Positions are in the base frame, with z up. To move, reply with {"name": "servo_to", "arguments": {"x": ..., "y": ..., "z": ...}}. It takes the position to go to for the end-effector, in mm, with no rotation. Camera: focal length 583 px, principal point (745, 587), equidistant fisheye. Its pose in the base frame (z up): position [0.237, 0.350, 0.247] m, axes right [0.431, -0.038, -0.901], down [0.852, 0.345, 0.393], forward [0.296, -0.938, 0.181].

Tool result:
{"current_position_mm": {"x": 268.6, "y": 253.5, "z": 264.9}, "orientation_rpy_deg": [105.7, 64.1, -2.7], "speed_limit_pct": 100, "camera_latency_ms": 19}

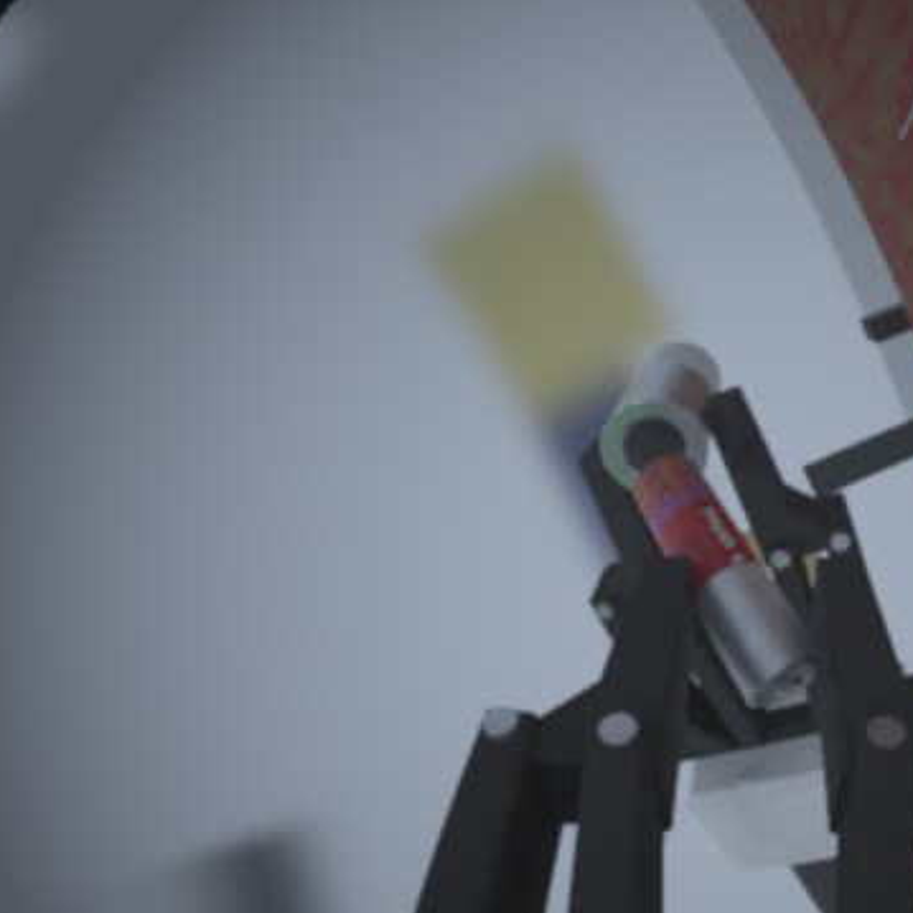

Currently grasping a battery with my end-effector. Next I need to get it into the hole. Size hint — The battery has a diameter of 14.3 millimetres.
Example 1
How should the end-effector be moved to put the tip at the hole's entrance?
{"name": "servo_to", "arguments": {"x": 262.2, "y": 242.7, "z": 266.6}}
